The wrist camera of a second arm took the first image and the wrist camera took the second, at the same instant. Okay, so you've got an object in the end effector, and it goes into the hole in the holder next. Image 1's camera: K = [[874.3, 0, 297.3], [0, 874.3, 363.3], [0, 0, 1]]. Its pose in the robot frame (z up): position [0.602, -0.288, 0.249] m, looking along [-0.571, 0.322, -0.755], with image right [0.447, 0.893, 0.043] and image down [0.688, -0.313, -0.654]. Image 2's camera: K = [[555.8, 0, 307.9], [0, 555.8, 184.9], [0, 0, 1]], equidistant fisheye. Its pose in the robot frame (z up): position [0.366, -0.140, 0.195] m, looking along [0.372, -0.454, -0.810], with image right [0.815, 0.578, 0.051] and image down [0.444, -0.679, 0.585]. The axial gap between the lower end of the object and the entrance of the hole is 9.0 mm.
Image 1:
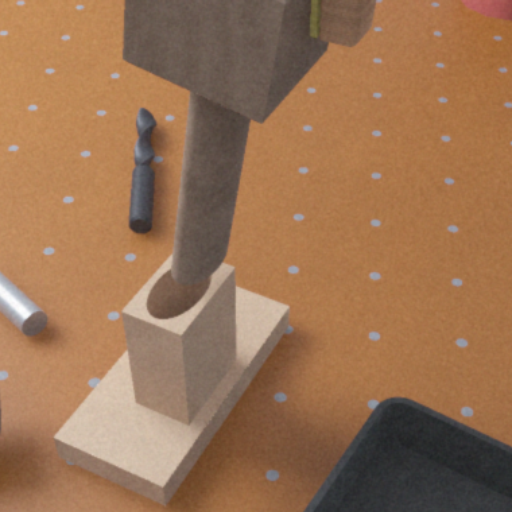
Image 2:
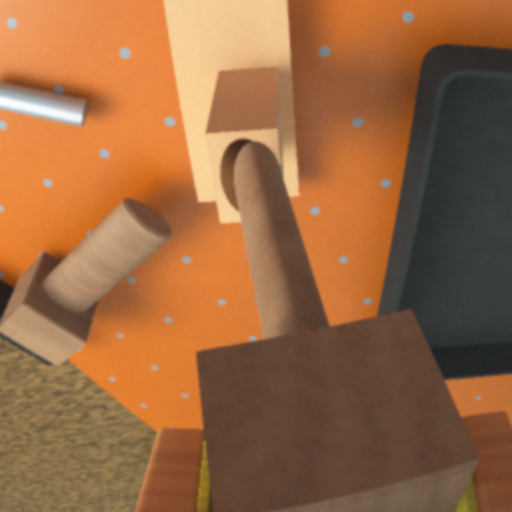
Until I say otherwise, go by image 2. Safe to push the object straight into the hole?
Not yet. Tilt the object's back end 9.0° left, pivoting on its tip. Shift the object 3.2 mm left and 6.6 mm farther from the camera. Then guide it straight in.
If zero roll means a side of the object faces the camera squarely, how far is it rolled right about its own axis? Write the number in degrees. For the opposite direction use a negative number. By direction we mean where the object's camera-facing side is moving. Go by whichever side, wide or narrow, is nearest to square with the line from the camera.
4.9
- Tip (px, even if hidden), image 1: [199, 259]
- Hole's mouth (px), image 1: [179, 288]
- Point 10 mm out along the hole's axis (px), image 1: [177, 265]
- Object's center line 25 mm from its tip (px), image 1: [208, 199]
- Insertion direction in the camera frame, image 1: [-0.04, 0.65, 0.75]
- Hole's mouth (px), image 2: [246, 178]
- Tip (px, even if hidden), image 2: [257, 178]
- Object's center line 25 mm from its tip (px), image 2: [271, 234]
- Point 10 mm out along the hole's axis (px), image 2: [245, 198]
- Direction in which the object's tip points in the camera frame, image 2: [-0.21, -0.56, 0.80]
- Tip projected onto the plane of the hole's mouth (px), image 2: [258, 161]
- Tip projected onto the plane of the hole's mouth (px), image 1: [201, 281]
